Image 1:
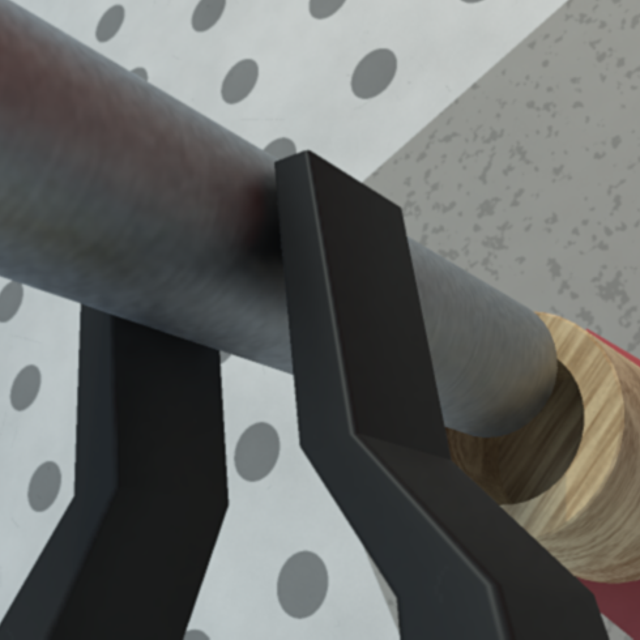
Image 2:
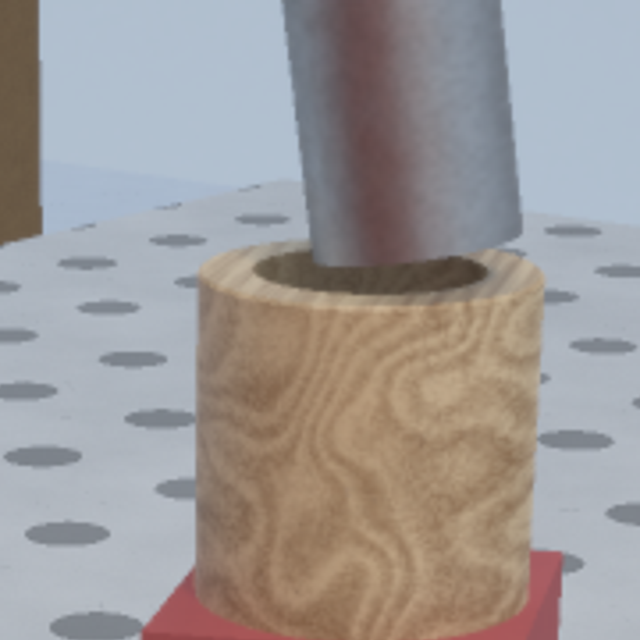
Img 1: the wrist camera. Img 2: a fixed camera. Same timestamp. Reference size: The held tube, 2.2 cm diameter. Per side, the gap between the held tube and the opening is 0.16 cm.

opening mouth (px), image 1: [508, 423]
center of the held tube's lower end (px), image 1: [489, 367]
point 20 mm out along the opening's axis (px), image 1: [438, 388]
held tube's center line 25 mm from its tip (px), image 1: [414, 332]
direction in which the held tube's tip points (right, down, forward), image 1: [0.57, 0.26, 0.78]
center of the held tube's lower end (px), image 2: [417, 245]
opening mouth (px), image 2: [370, 270]
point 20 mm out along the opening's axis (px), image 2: [376, 78]
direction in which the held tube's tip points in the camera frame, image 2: [0.14, 0.94, 0.32]
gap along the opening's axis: 4.0 mm
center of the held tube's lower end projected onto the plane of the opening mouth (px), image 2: [416, 283]
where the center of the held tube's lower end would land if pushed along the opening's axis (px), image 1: [502, 374]
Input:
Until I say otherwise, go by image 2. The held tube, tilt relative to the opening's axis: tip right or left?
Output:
right
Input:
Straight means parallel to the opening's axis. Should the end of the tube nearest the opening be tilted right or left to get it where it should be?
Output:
left
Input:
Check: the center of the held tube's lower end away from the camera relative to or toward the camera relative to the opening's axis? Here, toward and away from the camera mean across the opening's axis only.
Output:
toward
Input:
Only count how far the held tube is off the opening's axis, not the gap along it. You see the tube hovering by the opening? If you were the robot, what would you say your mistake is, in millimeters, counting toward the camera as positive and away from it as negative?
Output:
+6.7 mm
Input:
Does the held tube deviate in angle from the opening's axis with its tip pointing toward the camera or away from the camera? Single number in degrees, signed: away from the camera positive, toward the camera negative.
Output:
-3
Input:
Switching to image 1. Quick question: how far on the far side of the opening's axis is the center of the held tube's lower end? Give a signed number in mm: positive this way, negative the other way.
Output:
5.3
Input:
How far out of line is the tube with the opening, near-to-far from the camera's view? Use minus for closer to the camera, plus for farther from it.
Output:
+5.3 mm
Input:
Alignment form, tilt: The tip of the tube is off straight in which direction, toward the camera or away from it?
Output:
The tip is off straight by 8° away from the camera.
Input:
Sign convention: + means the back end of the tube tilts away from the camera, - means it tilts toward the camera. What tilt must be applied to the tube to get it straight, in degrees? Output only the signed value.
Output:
+8
